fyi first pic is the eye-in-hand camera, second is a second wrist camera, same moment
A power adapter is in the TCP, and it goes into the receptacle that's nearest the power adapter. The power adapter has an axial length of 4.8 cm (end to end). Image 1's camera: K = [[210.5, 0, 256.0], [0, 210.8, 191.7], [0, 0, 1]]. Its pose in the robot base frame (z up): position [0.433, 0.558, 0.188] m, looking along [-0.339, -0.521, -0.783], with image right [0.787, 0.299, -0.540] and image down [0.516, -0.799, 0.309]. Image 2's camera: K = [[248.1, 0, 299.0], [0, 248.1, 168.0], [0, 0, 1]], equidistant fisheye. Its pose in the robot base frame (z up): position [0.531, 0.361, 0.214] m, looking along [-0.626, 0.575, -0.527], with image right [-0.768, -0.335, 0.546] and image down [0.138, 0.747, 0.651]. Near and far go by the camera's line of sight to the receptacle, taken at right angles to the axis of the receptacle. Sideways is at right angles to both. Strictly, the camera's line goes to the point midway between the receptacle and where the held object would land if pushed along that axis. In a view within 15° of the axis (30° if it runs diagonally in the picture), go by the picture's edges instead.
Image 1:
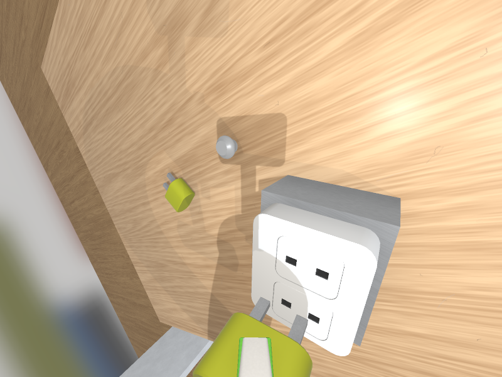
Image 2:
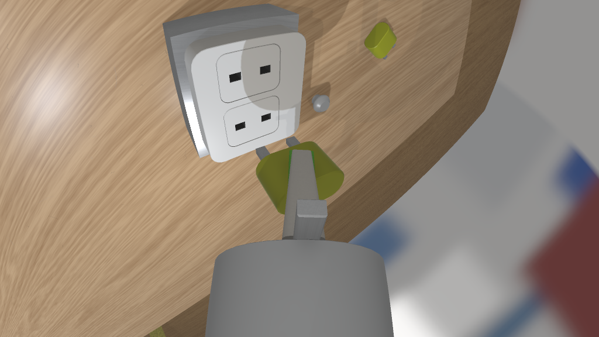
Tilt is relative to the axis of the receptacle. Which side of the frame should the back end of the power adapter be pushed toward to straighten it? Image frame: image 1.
Left
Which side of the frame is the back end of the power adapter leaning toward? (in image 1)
Right
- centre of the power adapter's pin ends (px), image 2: (275, 144)
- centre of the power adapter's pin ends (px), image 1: (283, 309)
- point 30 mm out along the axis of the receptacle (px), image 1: (287, 298)
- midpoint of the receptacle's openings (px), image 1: (305, 267)
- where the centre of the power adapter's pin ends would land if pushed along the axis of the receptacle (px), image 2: (253, 117)
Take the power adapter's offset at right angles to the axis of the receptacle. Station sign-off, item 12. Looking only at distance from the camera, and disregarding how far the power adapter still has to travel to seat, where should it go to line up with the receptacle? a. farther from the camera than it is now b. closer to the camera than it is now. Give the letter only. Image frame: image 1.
b
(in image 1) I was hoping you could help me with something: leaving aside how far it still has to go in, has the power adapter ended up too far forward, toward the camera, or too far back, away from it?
back
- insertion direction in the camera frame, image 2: [-0.55, -0.65, 0.53]
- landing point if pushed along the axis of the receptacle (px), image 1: (305, 272)
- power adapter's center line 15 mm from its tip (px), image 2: (285, 157)
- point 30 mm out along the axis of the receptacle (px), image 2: (272, 144)
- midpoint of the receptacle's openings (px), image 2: (253, 121)
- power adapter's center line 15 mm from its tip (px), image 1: (271, 333)
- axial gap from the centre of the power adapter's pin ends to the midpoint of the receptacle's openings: 34.4 mm
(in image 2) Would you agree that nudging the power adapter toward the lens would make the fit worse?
Yes
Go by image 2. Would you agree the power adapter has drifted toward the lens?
Yes
